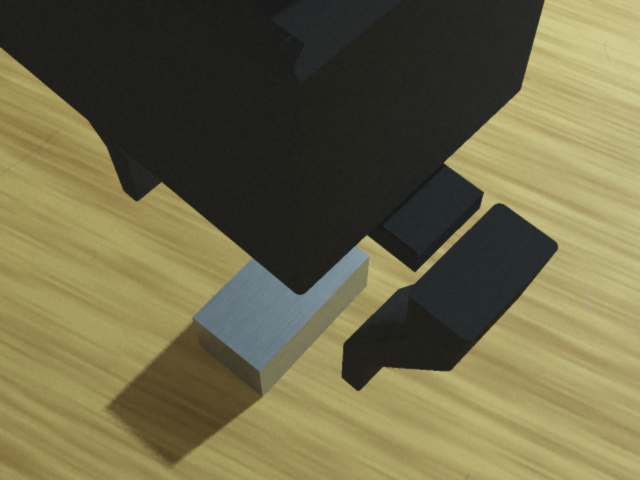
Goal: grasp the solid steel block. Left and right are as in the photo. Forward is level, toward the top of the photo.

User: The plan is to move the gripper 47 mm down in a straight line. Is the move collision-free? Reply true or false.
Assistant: false
